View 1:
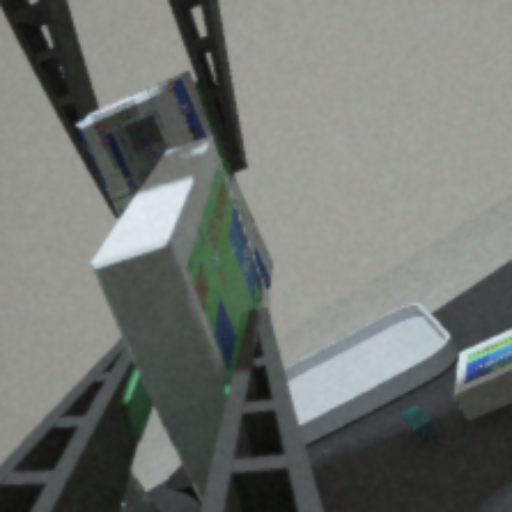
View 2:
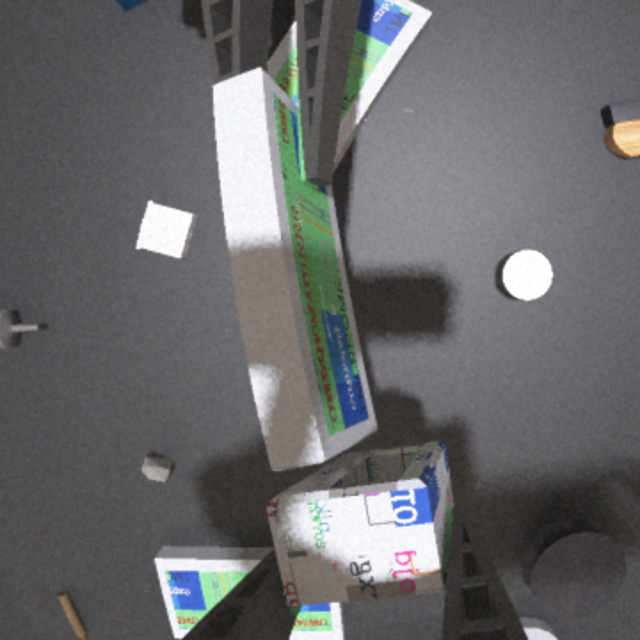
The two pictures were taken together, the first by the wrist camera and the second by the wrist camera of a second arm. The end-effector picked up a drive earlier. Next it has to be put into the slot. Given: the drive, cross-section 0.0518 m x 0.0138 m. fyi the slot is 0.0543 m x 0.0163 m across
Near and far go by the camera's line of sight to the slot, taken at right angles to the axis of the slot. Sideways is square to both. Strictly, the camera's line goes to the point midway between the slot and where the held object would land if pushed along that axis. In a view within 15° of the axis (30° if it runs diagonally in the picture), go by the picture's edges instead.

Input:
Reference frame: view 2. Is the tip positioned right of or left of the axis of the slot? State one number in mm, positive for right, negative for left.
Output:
-11.5

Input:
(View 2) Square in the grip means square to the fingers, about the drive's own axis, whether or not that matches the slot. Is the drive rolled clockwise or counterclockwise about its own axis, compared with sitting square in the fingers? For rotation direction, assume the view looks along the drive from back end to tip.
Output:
Counterclockwise

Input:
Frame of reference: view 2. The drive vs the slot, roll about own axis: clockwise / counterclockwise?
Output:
Clockwise

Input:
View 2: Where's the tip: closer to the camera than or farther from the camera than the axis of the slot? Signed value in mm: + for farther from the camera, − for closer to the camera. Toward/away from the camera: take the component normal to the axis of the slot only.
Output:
12.7

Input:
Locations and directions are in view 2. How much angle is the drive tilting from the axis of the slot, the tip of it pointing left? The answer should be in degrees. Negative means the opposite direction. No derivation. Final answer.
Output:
-5

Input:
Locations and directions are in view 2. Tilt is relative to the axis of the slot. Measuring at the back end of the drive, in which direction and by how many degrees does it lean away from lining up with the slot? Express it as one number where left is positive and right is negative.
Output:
+5°
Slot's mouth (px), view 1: (165, 208)
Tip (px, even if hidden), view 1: (219, 225)
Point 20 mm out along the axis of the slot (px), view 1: (151, 231)
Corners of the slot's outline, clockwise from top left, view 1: (103, 136), (151, 115), (227, 278), (179, 296)
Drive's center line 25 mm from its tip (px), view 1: (213, 252)
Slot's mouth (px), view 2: (378, 463)
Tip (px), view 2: (332, 449)
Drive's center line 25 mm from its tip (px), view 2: (312, 359)
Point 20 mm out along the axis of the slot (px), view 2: (366, 384)
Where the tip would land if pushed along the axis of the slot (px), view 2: (334, 464)
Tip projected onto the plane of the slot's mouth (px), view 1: (220, 221)
